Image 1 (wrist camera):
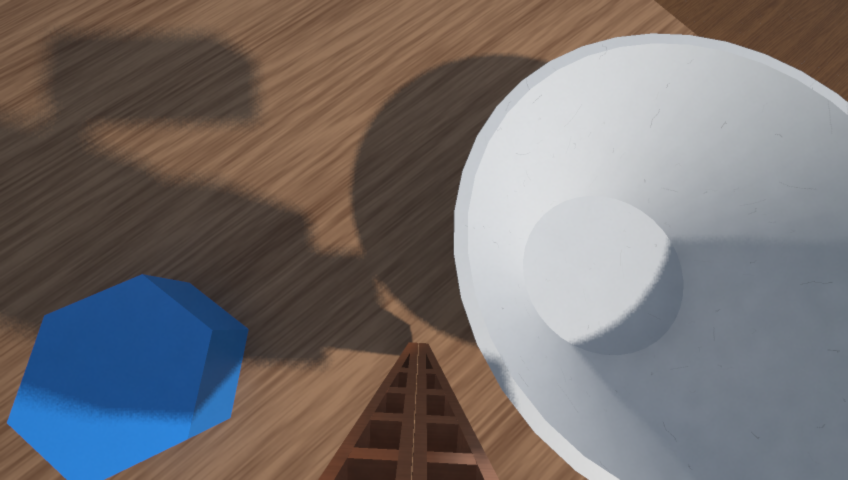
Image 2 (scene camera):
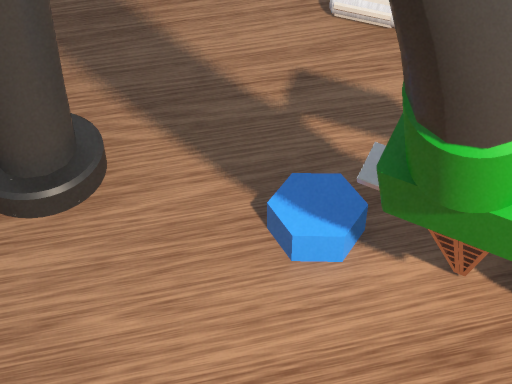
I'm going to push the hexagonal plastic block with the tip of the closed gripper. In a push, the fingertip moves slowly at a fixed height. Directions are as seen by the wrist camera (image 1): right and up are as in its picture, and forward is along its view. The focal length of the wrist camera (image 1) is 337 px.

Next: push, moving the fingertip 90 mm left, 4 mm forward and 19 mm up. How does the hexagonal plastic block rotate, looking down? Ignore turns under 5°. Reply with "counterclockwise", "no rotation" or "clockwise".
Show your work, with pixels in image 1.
The push goes from (417, 355) to (175, 300).
In image 1, it goes mostly left.
The center of mass is at (143, 369). Projected to the push's height, it's at (151, 368).
The push's line passes above the center of mass.
Pushing left, above the center of mass, turns it counterclockwise.
Answer: counterclockwise

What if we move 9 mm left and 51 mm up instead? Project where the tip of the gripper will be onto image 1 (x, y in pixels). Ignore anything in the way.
(391, 211)
